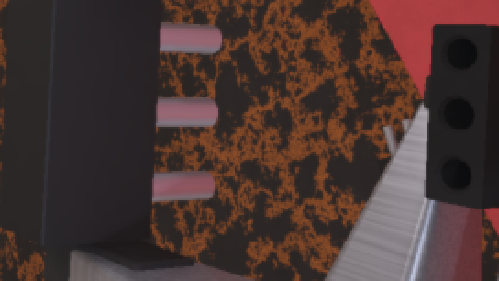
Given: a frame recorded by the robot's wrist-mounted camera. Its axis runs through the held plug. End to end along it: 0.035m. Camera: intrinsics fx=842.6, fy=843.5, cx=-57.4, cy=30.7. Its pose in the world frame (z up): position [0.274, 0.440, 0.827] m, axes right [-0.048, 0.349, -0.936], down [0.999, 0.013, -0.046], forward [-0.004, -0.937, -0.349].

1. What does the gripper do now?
It's lined up and straight, so push it straight in.
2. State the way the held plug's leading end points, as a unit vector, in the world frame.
[0.00, -0.09, -1.00]
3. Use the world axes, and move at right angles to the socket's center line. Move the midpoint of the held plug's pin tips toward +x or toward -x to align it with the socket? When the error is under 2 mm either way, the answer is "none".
none
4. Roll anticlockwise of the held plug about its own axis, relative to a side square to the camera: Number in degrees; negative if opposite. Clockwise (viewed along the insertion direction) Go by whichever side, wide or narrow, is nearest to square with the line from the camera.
-6
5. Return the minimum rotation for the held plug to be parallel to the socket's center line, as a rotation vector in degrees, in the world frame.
[0, 0, 0]
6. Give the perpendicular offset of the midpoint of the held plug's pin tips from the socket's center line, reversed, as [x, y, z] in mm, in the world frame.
[0.0, 0.0, 0.0]
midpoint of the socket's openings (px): [456, 114]
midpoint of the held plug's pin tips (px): [208, 112]
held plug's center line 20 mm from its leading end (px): [109, 111]
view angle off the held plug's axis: 47°
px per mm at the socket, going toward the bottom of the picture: 5.1
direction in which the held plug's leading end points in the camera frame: [0.90, 0.05, 0.43]
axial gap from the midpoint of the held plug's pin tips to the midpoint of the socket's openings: 64.6 mm
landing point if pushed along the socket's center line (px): [456, 114]
